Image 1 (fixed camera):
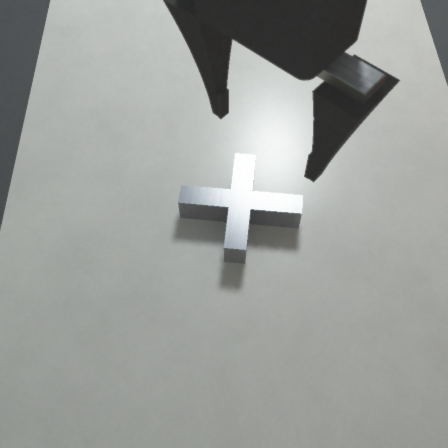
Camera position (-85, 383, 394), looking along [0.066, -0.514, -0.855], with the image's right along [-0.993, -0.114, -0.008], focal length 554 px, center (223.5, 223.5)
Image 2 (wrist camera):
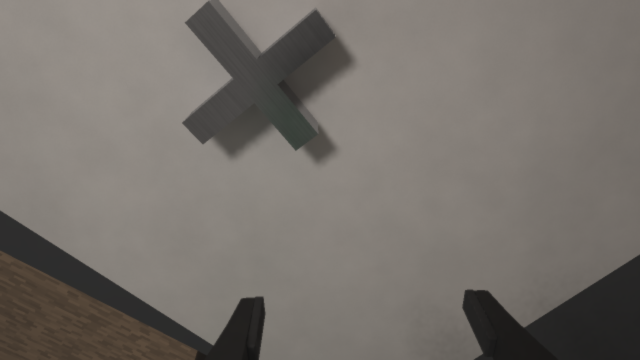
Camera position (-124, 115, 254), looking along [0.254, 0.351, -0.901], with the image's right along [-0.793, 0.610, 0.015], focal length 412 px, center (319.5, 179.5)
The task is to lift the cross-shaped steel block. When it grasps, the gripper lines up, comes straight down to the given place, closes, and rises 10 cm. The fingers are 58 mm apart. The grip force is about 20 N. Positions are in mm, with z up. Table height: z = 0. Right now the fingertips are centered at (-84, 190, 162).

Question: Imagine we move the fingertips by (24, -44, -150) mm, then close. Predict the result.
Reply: A finger hits the cross-shaped steel block on the way in.

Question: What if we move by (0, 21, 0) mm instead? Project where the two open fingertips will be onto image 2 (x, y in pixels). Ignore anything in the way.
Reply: (308, 345) and (495, 339)

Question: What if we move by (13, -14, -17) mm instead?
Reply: (210, 260) and (388, 254)

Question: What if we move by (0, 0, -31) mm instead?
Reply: (273, 243) and (434, 238)

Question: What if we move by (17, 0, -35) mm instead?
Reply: (240, 261) and (394, 256)
